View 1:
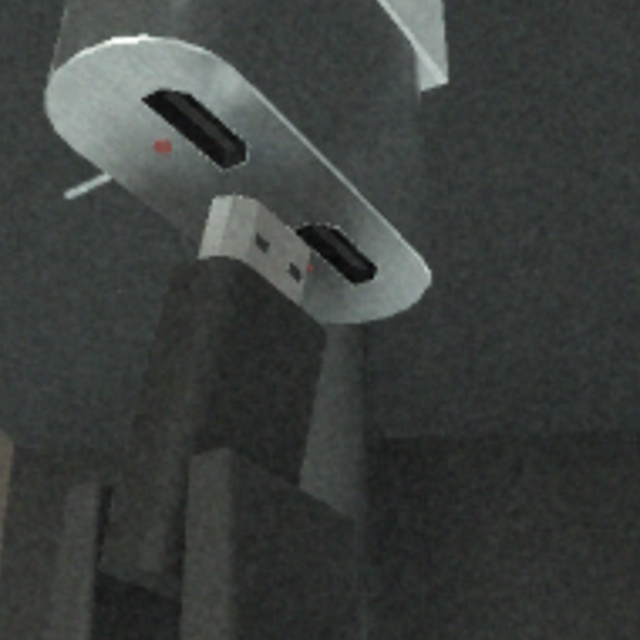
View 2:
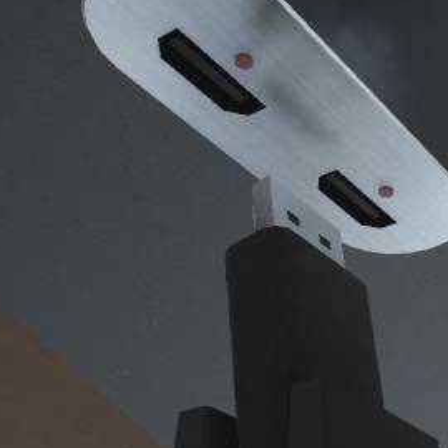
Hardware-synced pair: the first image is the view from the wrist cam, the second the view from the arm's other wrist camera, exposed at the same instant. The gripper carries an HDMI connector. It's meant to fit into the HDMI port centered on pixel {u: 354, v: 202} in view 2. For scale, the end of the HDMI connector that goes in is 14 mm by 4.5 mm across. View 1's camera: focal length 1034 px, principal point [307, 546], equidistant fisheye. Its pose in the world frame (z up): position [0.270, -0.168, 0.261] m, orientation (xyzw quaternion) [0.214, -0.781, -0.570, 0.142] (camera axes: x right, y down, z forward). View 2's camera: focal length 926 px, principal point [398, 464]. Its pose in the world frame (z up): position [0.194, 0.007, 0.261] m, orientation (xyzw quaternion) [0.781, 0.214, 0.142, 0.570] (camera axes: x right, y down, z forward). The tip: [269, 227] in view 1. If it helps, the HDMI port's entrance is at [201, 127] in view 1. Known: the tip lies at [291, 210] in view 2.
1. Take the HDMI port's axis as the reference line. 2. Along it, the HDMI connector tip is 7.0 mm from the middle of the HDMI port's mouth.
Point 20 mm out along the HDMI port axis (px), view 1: [185, 287]
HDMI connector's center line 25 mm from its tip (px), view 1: [220, 444]
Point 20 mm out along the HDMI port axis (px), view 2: [348, 336]
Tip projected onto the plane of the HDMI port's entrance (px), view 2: [295, 162]
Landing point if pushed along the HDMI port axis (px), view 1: [272, 176]
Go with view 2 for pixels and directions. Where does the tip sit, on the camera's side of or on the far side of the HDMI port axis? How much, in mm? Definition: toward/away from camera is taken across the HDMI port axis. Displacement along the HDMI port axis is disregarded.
Camera's side, 7.6 mm
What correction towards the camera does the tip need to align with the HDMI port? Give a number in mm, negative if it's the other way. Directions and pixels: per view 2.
-7.6
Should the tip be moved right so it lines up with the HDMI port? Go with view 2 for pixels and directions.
Yes
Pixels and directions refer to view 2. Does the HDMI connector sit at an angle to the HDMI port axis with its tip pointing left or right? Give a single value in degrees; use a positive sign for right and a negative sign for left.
-8
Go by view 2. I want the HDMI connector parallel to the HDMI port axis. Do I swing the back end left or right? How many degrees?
Left, 8°
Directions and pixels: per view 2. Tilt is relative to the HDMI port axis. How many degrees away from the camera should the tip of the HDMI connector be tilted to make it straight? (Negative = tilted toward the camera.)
-6°
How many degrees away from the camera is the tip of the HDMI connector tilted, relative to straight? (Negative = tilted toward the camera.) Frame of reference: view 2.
6°
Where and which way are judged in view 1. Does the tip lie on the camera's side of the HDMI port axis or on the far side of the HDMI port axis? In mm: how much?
Far side, 7.6 mm
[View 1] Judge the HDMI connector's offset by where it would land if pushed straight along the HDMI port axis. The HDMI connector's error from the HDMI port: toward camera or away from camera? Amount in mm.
Away from camera, 7.6 mm.
